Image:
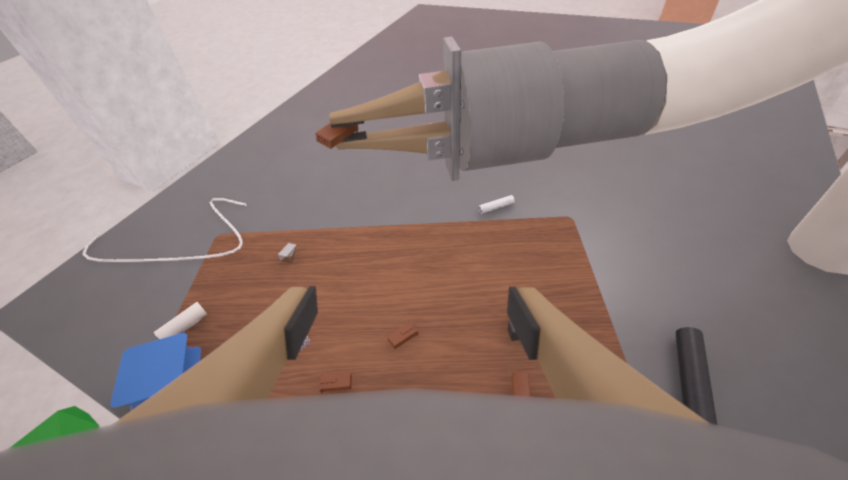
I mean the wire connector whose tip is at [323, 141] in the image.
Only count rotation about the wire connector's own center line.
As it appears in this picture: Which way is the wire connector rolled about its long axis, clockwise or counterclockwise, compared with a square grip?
clockwise
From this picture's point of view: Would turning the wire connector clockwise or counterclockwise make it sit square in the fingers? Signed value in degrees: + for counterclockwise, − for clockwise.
12
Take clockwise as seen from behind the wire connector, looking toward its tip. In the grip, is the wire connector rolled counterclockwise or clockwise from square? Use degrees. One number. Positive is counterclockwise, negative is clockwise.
12
